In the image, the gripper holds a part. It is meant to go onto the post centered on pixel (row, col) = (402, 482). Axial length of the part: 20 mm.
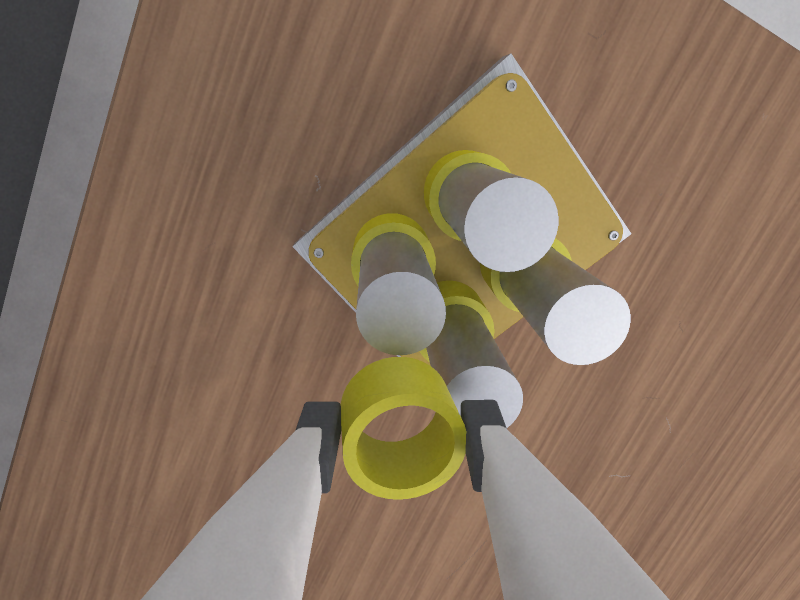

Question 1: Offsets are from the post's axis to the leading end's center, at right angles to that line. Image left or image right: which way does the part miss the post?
Image left
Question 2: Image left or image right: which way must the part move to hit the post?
Image right
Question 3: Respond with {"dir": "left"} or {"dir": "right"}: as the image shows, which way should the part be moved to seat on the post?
{"dir": "right"}
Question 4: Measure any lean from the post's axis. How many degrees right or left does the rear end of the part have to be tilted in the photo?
5° left.
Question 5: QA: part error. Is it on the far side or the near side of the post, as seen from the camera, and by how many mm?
Near side, 6.9 mm
